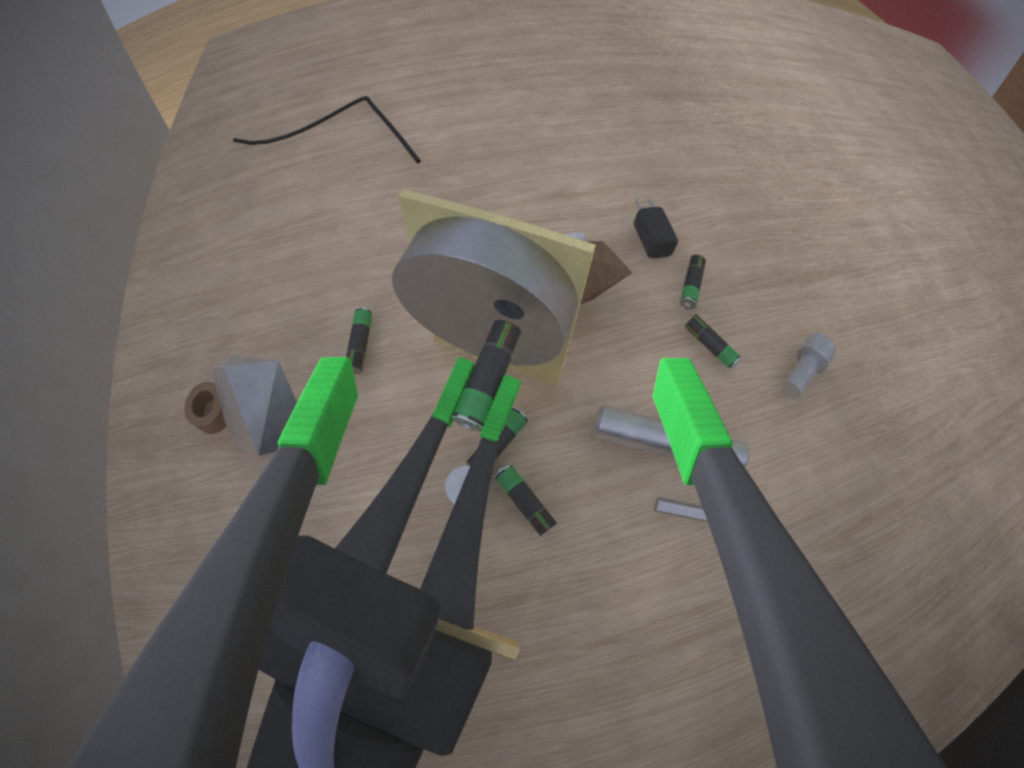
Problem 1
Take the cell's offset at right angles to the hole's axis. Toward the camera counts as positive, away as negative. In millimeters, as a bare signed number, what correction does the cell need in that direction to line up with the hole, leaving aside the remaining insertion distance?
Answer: -2

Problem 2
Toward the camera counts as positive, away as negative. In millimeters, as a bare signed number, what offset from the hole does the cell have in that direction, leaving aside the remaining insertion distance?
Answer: 2

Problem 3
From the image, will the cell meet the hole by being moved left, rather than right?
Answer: Yes

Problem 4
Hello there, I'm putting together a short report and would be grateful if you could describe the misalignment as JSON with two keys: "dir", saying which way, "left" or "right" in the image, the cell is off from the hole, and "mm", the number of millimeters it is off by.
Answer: {"dir": "right", "mm": 3}

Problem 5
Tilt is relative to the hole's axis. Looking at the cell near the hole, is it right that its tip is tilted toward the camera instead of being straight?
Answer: Yes
